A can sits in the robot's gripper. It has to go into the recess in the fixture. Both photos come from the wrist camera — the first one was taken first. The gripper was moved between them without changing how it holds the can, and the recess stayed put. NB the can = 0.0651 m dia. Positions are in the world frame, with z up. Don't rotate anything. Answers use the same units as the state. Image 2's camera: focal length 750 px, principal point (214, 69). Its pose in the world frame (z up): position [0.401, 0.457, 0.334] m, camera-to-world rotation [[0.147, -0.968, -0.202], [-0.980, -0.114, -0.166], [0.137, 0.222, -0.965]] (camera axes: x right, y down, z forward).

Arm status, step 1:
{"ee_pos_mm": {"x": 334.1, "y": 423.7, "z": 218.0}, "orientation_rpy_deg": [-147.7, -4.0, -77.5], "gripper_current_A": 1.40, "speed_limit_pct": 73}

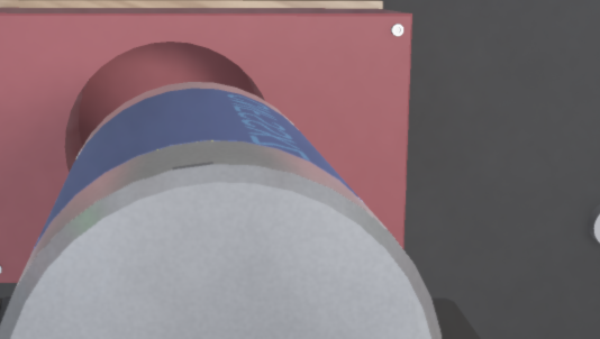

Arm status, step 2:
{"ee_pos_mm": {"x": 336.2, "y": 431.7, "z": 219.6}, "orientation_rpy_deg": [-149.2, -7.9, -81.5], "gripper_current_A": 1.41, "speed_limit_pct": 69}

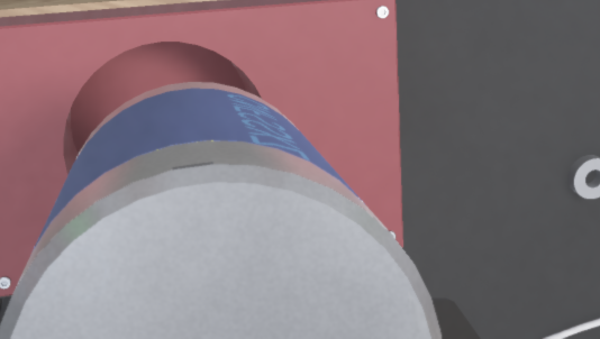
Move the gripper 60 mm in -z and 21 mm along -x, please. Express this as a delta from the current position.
{"x": -21.0, "y": 0.0, "z": -60.0}
